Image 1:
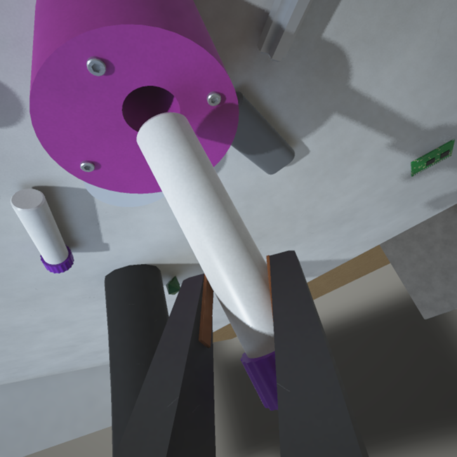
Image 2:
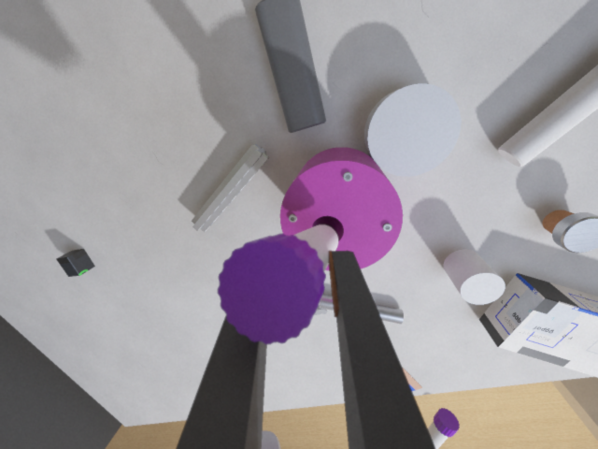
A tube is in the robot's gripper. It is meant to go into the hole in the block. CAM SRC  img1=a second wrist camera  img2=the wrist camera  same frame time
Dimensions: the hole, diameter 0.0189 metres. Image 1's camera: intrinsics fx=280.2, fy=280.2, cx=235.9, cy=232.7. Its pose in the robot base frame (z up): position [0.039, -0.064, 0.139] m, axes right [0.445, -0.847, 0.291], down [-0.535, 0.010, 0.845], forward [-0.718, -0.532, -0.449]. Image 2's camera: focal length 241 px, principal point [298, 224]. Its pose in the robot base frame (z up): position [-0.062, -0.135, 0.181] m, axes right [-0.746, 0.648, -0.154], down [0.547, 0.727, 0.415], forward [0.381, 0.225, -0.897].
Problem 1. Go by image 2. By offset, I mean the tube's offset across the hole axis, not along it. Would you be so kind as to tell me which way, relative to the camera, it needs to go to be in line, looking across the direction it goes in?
Toward the camera
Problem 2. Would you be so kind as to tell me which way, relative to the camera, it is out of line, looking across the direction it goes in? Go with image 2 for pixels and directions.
Away from the camera
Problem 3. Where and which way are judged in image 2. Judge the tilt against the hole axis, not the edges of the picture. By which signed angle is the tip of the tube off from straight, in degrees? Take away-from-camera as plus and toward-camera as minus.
+20°
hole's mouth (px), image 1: [152, 112]
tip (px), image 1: [161, 129]
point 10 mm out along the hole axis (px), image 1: [156, 132]
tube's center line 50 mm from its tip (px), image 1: [236, 270]
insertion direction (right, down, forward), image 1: [-0.29, -0.84, 0.45]
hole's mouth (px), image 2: [327, 230]
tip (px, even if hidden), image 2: [322, 240]
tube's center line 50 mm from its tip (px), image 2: [302, 258]
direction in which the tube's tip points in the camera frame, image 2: [0.23, -0.06, 0.97]
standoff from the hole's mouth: 10.8 mm
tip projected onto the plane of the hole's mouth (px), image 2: [323, 231]
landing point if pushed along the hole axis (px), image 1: [156, 107]
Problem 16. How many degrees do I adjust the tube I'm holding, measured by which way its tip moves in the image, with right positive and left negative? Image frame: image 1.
13°
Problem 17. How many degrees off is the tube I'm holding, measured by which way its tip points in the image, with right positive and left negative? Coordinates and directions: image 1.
-13°
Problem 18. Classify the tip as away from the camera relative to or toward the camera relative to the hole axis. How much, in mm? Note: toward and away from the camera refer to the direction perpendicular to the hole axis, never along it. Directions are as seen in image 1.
toward, 1.5 mm
